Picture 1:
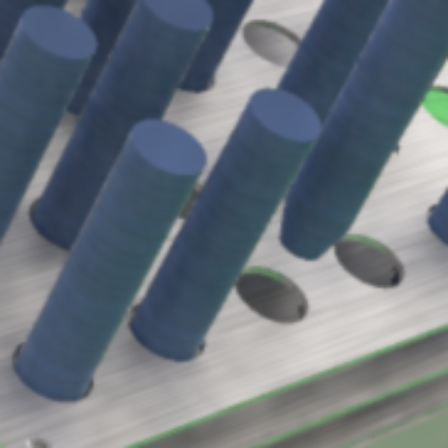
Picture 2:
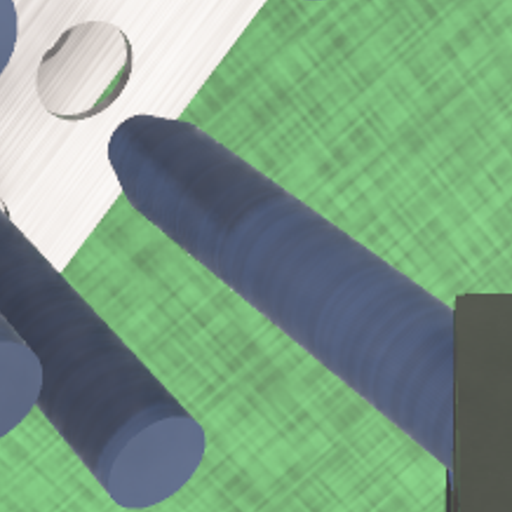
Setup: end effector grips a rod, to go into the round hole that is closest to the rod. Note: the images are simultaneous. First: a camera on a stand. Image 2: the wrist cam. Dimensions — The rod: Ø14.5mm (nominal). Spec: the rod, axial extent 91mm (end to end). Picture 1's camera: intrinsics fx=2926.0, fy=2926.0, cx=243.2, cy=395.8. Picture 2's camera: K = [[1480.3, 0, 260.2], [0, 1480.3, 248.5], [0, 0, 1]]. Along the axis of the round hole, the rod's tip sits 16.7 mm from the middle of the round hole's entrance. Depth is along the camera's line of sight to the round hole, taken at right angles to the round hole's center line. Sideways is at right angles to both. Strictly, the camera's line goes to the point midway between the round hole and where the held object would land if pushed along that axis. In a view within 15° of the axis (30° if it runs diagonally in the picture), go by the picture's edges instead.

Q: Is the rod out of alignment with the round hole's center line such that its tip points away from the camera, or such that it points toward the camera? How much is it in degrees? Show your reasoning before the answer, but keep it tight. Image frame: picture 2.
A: If it were straight, the rod would be seen about 43° from end-on
It's seen about 40° from end-on
Its back end leans 43 - 40 = 3° toward the camera, so its tip points away from the camera
So: 3 deg away

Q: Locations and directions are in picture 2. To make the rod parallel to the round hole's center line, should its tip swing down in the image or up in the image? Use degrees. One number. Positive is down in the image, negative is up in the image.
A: -3

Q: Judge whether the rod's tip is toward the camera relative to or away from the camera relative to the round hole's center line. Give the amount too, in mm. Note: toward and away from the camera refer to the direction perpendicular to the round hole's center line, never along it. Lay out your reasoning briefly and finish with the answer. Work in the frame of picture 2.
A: Picture 2: tip at (135, 144), round hole at (85, 71)
Picture 1: tip at (300, 245), round hole at (271, 294)
Let g be the gap along the axis, d the offset away from picture 2's camera, and s the offset downward in picture 2
s ≈ 3.1 mm
In picture 2 it looks 12.2 mm out along the axis: 0.64 g + 0.77 d - 0.01 s = 12.2
In picture 1 it looks 11.3 mm out along the axis: 0.81 g - 0.32 d - 0.49 s = 11.3
Solving: g = 16.6 mm, d = 2.1 mm
So: 2.1 mm away

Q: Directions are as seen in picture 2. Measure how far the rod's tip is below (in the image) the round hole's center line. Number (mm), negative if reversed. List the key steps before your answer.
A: Tip at (135, 144), round hole at (85, 71)
Gap along the axis ≈ 16.7 mm
Pushed straight in, it lands at (79, 93)
Its miss has a component of 20.4 px down in the image
Scale that way ≈ 6.62 px/mm
Offset = 20.4 / 6.62 = 3.1 mm
So: 3.1

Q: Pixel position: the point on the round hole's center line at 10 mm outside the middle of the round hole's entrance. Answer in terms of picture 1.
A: (291, 259)

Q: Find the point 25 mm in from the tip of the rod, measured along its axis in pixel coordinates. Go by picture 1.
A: (353, 147)

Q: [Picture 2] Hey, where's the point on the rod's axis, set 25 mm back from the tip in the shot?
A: (232, 218)

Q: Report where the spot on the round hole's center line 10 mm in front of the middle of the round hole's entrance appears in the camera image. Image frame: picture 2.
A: (118, 100)

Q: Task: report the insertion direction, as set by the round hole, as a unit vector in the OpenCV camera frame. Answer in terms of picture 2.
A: [-0.57, -0.51, 0.65]

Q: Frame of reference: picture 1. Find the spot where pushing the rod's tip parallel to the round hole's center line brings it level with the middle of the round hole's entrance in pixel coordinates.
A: (266, 304)

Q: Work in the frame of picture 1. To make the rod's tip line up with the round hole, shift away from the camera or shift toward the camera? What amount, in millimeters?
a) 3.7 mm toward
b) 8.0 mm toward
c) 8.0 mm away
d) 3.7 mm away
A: d

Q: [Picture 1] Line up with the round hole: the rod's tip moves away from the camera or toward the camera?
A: away
